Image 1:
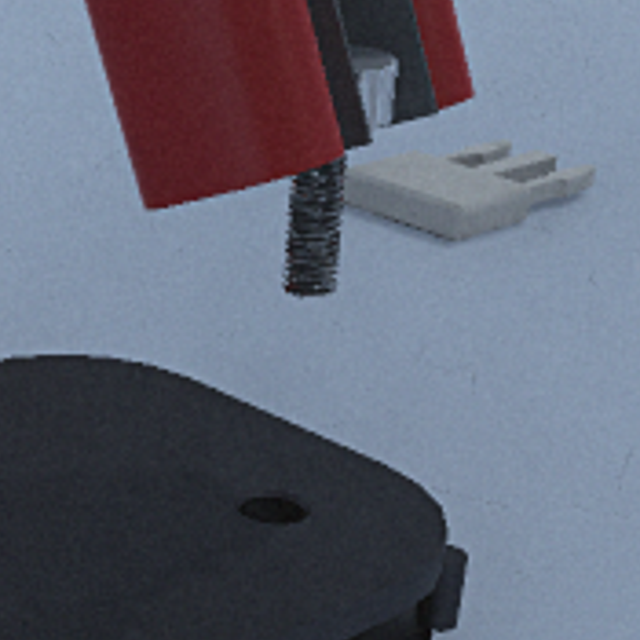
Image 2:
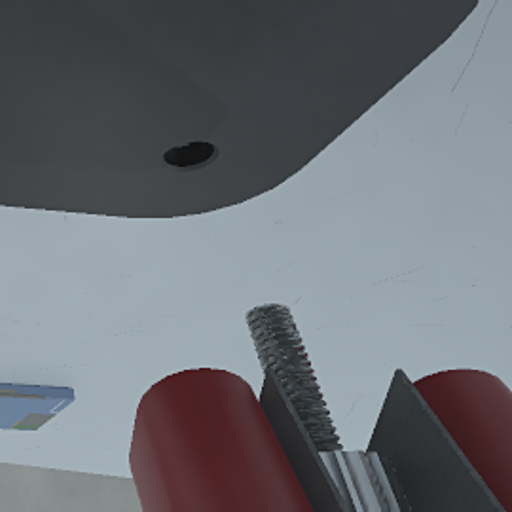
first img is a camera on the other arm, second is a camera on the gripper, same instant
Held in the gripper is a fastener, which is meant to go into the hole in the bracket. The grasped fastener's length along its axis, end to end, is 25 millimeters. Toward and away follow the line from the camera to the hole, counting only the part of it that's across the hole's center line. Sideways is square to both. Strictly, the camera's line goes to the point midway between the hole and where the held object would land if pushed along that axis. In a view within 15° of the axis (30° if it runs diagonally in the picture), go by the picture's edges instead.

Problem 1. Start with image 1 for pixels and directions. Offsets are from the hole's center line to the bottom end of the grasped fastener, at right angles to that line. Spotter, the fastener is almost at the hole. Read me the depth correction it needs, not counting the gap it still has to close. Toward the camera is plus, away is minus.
+3.4 mm
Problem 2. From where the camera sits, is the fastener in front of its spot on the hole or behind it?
behind
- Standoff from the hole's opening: 24.5 mm
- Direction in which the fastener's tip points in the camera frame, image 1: [-0.02, 0.87, 0.49]
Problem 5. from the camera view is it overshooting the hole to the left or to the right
to the right
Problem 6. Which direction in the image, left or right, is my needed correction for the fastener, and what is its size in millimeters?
Left, 1.4 mm
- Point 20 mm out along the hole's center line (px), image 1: (290, 340)
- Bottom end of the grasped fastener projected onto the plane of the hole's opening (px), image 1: (287, 495)
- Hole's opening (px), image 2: (189, 157)
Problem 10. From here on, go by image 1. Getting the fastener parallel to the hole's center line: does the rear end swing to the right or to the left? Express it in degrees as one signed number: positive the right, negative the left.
+2
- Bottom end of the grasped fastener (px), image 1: (309, 290)
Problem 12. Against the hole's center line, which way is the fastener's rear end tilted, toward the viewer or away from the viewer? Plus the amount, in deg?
Away, 1 degree
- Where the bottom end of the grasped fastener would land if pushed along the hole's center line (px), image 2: (214, 155)
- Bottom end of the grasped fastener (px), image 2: (267, 312)
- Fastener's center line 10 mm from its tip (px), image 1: (316, 199)
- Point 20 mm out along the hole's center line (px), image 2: (228, 281)
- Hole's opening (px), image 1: (273, 506)
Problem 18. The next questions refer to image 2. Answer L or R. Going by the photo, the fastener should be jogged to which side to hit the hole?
L
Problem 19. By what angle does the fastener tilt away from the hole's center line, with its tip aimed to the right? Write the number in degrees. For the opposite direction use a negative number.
-1
